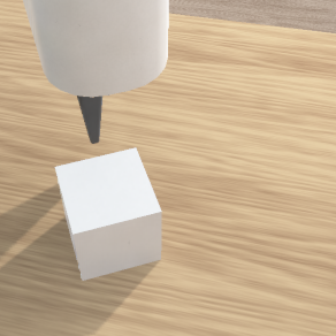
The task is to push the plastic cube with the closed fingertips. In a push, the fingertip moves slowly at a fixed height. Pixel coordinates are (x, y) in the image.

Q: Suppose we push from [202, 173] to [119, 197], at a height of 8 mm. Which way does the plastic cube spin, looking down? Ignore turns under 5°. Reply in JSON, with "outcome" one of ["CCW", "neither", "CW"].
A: {"outcome": "CCW"}
